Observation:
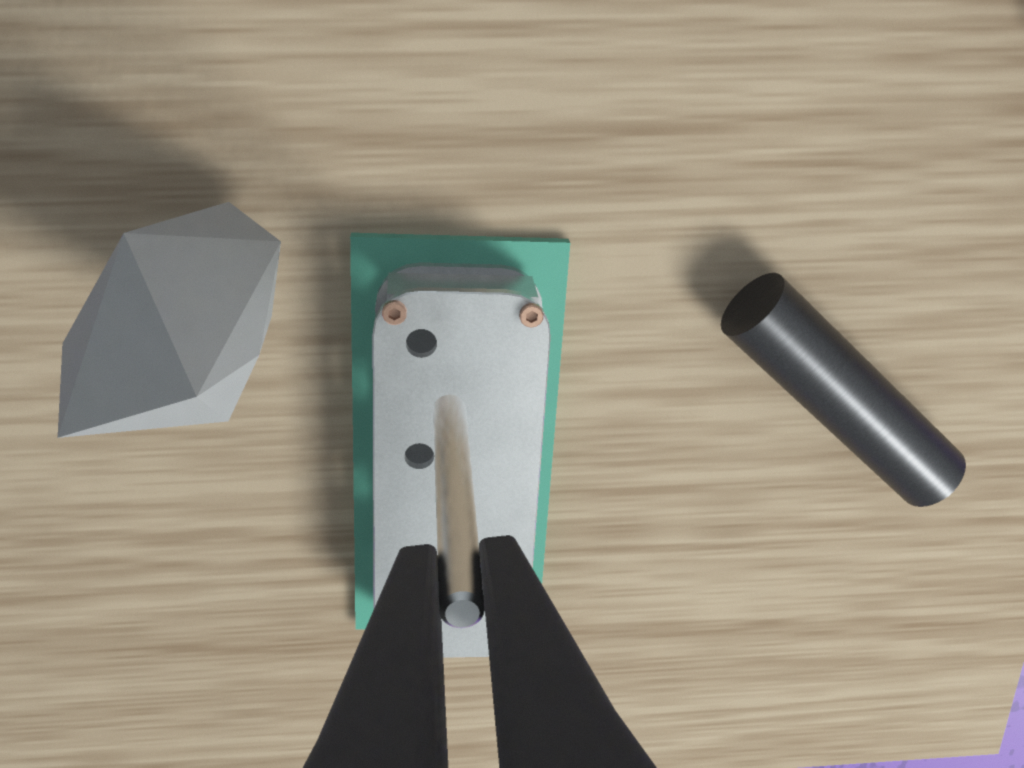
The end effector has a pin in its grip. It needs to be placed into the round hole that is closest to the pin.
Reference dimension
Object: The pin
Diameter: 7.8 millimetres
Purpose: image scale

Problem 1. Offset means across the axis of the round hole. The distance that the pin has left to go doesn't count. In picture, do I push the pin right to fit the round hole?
No

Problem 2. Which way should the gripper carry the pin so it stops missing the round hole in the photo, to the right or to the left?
It should carry it to the left.

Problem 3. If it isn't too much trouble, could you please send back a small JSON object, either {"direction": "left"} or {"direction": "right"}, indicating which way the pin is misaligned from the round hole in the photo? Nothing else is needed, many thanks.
{"direction": "right"}

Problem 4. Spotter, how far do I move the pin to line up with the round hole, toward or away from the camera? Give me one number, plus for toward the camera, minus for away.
+5.0 mm

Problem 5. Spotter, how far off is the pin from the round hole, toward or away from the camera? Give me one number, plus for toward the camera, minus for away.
-5.0 mm

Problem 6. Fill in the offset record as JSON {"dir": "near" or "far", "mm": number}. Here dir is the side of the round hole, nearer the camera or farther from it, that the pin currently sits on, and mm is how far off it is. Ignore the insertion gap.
{"dir": "far", "mm": 5.0}
